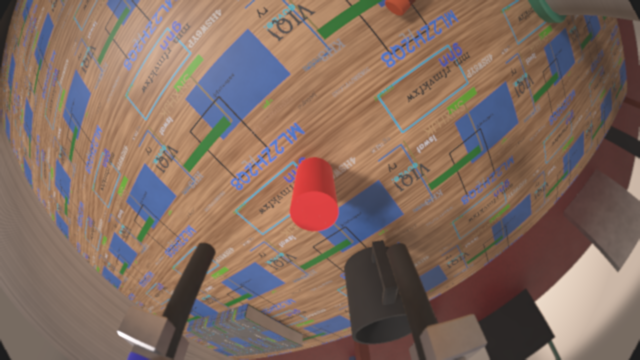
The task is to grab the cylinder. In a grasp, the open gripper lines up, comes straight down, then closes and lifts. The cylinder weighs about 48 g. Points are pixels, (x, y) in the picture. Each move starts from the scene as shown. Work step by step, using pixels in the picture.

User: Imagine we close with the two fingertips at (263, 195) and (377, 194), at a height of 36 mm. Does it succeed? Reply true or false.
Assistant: Way in: clear.
The fingers overlap it by 25 mm from their tips.
Width at the pads: 32 mm
Once gripped, the pads press on it about 5° from head-on.
Weight: about 48 g
Center of mass: (314, 190), 2 mm horizontally from the middle of where it's gripped
The pads can hold that.
Answer: true

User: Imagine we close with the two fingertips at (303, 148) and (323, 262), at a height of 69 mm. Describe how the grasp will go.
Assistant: Way in: clear.
Between the pads: nothing. They close 8 mm short of it.
Answer: The fingers miss it, and close on air.

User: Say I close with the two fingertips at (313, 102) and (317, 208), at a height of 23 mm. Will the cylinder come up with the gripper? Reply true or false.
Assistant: Way in: clear.
The fingers overlap it by 38 mm from their tips.
Width at the pads: 32 mm
Once gripped, the pads press on it about 10° from head-on.
Weight: about 48 g
Center of mass: (314, 190), 2 mm horizontally from the middle of where it's gripped
The pads can hold that.
Answer: true

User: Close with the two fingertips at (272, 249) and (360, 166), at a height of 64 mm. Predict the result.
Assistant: Way in: clear.
Between the pads: nothing. They close 3 mm short of it.
Answer: The fingers miss it, and close on air.

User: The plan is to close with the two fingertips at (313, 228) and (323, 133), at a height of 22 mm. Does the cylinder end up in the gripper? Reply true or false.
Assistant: Way in: clear.
The fingers overlap it by 39 mm from their tips.
Width at the pads: 32 mm
Once gripped, the pads press on it about 10° from head-on.
Weight: about 48 g
Center of mass: (314, 190), 3 mm horizontally from the middle of where it's gripped
The pads can hold that.
Answer: true

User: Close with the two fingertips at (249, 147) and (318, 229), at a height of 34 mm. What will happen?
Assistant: Way in: clear.
The fingers overlap it by 27 mm from their tips.
They only catch its edge, so the first finger pushes it aside.
Answer: A finger catches its edge, and pushes it aside.
